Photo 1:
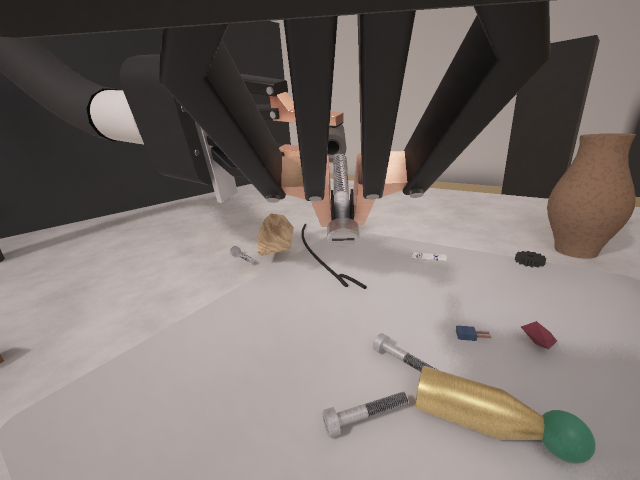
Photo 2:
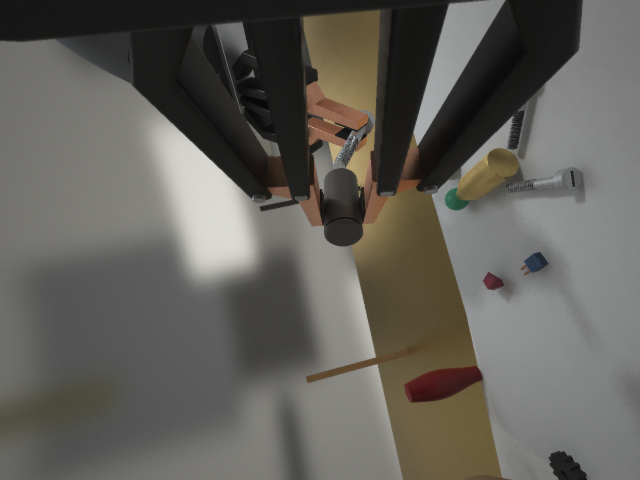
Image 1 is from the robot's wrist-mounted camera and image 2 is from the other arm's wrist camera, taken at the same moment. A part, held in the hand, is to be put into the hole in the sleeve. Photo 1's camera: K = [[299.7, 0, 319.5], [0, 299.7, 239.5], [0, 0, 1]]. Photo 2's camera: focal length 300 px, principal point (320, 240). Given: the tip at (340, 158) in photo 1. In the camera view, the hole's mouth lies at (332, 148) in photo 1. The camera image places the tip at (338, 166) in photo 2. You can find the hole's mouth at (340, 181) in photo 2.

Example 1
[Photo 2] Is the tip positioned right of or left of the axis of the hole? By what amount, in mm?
Left, 0.6 mm
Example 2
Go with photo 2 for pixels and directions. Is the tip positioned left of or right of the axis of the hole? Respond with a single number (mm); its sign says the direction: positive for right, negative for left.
-0.6
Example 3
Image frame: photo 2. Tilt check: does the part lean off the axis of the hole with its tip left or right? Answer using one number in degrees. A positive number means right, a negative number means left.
-20.8
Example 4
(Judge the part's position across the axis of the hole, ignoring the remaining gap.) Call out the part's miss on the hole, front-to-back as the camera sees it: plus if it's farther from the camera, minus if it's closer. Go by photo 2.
+4.5 mm
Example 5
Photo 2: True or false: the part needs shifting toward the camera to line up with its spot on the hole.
True
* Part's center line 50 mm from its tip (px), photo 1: (342, 230)
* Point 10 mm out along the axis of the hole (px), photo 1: (332, 154)
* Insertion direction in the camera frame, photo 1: [0.03, -0.58, 0.81]
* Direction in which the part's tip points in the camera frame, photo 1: [0.01, -0.83, 0.56]
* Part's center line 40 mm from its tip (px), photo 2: (358, 131)
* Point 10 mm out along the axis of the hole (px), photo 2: (339, 170)
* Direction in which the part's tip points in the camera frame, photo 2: [-0.36, 0.73, -0.58]
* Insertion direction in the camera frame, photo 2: [-0.01, 0.76, -0.64]
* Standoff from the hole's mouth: 19.3 mm
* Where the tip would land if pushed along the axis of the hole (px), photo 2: (339, 188)
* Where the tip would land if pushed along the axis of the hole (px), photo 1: (339, 147)
